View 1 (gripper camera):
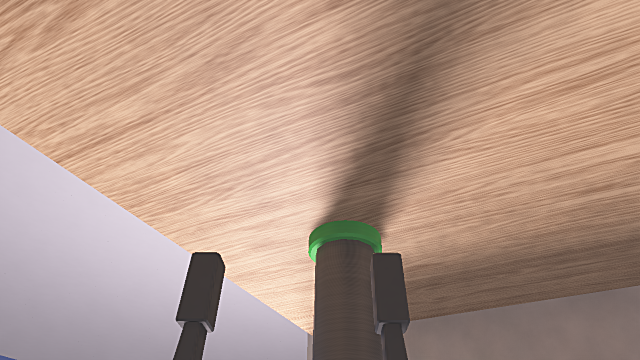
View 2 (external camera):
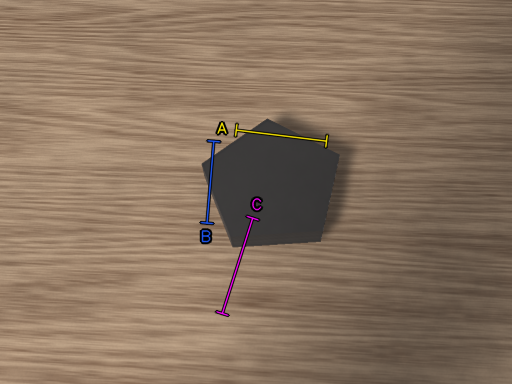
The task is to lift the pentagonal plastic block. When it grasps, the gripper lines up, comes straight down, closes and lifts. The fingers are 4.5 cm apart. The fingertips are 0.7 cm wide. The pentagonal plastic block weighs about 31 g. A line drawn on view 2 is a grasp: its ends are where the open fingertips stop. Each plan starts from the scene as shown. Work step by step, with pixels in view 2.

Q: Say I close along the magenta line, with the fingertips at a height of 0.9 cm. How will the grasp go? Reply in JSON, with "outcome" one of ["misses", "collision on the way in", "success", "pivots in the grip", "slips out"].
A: Open fingertips: (222, 313) and (252, 218)
Way in: a finger hits the pentagonal plastic block at (262, 214).
Answer: {"outcome": "collision on the way in"}

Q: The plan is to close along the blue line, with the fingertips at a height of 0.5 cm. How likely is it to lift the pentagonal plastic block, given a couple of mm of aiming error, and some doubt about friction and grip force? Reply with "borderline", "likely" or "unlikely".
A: Open fingertips: (207, 223) and (213, 141)
Way in: clear.
The fingers overlap it by 0.8 cm from their tips.
They meet a corner or a slope.
That's too steep for friction to hold.
Answer: unlikely
